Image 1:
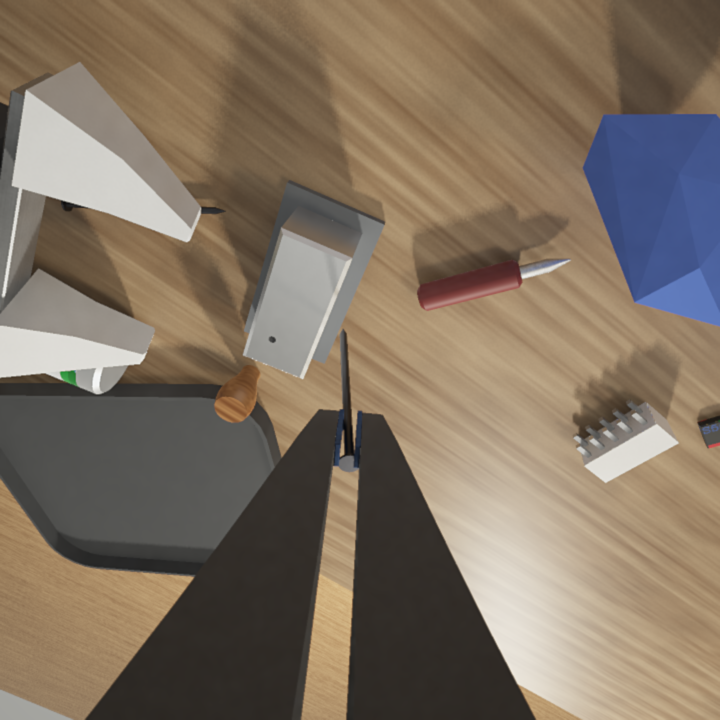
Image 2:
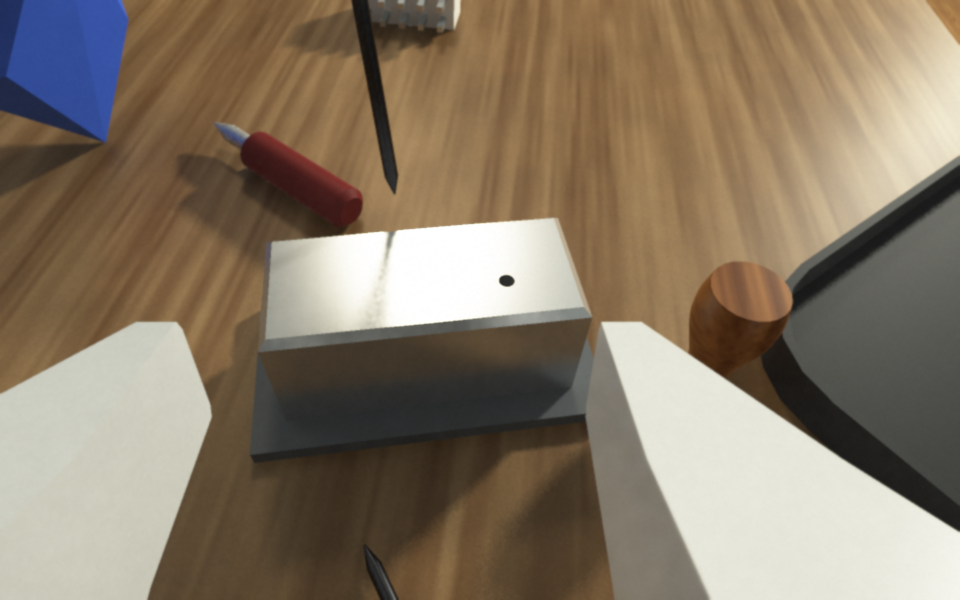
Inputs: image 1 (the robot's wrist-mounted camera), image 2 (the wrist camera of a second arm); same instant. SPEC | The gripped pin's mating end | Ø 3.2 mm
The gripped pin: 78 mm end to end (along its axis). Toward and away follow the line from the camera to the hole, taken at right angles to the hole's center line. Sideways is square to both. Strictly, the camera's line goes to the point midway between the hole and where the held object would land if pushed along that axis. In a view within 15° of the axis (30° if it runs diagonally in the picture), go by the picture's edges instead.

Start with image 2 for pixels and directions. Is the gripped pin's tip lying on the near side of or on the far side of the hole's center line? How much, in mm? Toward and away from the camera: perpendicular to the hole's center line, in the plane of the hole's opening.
Far side, 24.1 mm

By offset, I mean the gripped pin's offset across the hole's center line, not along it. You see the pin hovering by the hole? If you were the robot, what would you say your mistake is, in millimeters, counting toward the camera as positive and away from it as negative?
-24.1 mm

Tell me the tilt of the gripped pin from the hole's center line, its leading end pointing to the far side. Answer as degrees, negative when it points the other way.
-10.1

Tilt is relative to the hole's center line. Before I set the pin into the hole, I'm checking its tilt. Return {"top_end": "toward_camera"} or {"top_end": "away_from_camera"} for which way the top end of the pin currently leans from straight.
{"top_end": "away_from_camera"}

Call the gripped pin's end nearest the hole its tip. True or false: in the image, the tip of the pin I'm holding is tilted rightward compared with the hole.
True

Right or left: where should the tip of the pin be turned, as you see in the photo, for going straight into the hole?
left

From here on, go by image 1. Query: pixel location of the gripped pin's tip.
(343, 328)

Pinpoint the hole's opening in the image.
(272, 339)

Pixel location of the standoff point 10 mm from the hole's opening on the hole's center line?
(265, 351)

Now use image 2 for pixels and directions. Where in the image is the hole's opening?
(506, 280)

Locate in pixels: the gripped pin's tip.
(394, 194)

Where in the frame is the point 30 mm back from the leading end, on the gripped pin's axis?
(371, 63)

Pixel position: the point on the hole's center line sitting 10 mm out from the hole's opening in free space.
(510, 247)

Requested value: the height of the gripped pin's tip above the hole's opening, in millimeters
2.9 mm

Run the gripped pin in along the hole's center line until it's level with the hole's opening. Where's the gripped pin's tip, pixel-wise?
(395, 203)

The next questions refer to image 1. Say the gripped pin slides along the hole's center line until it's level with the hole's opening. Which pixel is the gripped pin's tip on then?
(344, 325)

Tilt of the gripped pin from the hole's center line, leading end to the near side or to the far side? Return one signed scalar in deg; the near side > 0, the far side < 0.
-5.1

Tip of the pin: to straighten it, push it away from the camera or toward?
Toward

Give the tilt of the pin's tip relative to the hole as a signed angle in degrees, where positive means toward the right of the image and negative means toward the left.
-10.5°

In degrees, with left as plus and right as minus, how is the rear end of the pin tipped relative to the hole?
-10.5°
